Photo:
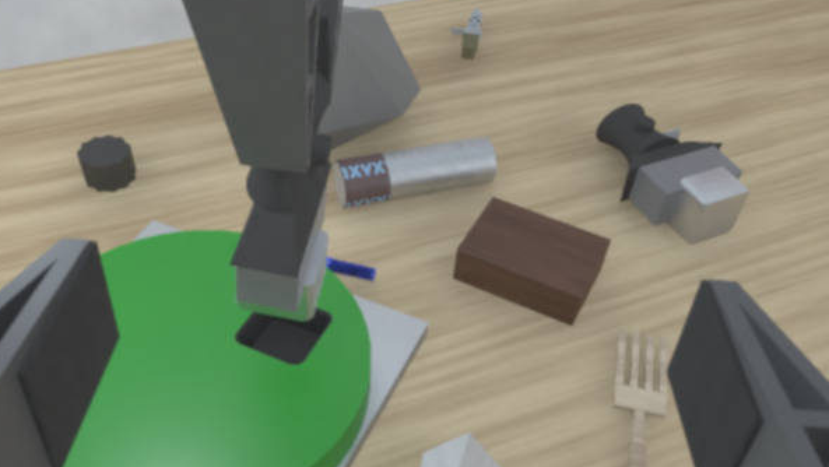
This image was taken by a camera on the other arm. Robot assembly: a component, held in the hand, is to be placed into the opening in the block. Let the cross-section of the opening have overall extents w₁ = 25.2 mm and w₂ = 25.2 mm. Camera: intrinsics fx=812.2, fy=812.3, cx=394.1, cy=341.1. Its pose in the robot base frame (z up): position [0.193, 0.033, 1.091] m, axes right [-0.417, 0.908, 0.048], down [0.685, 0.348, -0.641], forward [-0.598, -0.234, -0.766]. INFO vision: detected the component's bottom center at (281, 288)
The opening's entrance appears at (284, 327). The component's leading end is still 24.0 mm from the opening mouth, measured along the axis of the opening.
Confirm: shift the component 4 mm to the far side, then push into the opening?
No. Tilt the component's tail end 5° left, pivoting on its bottom. Twist it 17° clockwise, as seen from its tail end. Then make that move, and slide it straight in.

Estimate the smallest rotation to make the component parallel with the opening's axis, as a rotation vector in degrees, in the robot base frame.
[4, 2, 0]

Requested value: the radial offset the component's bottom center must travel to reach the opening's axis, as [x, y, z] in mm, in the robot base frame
[-3.4, -2.5, 0.0]

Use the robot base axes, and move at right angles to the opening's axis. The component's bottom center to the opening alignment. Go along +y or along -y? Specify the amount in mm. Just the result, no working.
-y, 3 mm

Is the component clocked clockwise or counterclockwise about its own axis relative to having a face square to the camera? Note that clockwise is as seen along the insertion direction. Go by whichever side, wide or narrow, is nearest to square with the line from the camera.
clockwise

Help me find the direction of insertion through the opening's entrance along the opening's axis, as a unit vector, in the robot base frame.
[0.00, 0.00, -1.00]

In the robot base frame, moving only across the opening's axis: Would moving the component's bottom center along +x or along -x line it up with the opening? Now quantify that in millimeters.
-x, 3 mm

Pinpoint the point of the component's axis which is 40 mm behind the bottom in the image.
(285, 193)

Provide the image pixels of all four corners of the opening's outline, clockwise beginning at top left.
(271, 292), (332, 315), (298, 365), (234, 339)

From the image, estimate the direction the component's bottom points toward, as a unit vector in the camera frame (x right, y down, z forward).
[-0.13, 0.63, 0.76]

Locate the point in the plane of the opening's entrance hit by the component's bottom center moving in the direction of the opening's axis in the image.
(285, 336)
